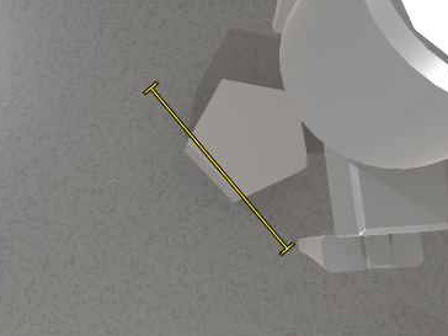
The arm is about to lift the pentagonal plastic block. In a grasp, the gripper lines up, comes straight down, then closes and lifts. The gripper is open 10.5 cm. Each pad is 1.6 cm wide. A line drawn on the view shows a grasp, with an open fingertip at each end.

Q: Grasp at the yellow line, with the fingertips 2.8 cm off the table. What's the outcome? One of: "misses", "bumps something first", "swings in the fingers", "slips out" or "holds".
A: misses
